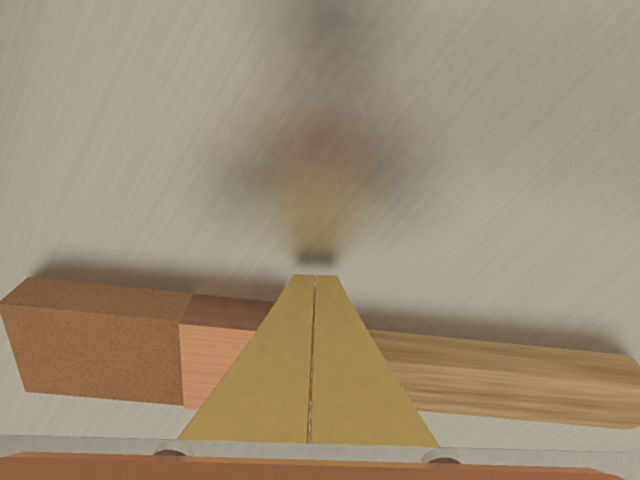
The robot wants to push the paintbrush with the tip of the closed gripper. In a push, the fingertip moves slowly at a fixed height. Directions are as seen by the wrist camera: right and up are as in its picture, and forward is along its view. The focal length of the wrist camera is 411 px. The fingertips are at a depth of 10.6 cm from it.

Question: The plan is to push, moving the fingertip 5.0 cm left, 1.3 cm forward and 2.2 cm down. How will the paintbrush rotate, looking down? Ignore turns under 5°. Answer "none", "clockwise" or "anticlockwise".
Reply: anticlockwise

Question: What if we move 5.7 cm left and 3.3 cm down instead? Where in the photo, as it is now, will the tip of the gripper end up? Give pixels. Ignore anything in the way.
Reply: [93, 408]

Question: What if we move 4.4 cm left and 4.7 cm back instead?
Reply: [0, 316]
